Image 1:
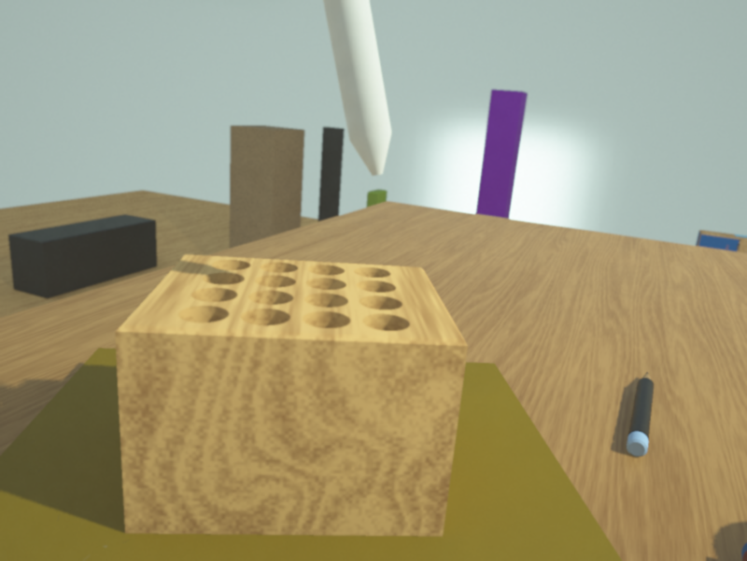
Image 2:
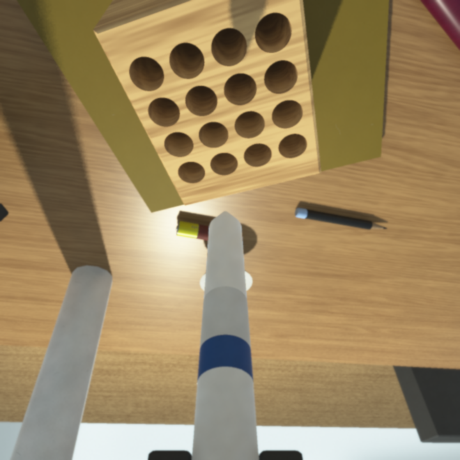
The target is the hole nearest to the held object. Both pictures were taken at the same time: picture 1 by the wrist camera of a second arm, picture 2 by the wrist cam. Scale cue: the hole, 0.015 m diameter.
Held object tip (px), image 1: (377, 174)
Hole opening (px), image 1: (380, 302)
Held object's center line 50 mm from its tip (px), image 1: (347, 8)
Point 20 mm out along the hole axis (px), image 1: (385, 246)
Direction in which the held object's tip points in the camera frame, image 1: [0.18, 0.95, 0.26]
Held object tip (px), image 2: (225, 214)
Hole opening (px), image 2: (224, 164)
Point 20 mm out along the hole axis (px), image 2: (225, 188)
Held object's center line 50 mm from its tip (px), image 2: (225, 291)
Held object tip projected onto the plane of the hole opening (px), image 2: (222, 157)
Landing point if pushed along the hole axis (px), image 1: (367, 301)
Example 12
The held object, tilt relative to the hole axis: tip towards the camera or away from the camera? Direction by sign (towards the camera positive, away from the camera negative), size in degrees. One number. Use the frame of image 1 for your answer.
+0.6
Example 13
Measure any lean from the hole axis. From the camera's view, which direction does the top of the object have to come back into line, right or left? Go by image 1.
Right
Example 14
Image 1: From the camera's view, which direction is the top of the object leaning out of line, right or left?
Left
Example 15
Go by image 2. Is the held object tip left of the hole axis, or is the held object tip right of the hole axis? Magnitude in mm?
Left, 0.7 mm
